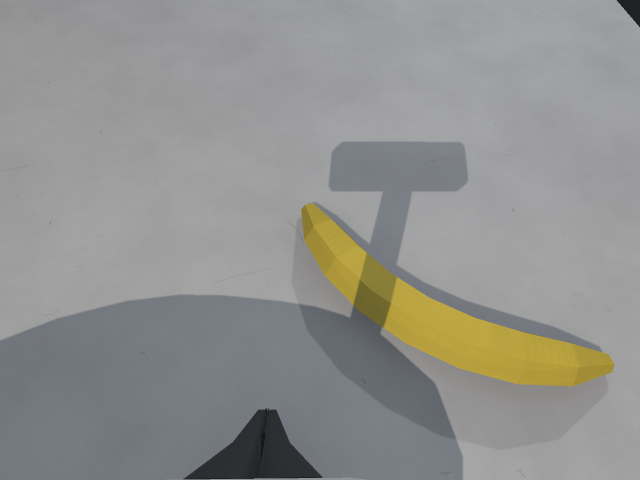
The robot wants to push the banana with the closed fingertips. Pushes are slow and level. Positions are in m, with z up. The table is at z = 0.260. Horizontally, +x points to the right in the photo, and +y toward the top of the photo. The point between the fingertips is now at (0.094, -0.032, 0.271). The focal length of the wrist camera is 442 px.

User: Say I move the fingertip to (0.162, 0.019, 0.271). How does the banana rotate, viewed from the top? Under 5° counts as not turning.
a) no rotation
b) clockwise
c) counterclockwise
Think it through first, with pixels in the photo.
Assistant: The push goes from (267, 426) to (420, 310).
In the photo, it goes mostly right.
The center of mass is at (424, 308).
The push's line passes through the center of mass.
Pushing right, through the center of mass, slides it with almost no turn.
Answer: a
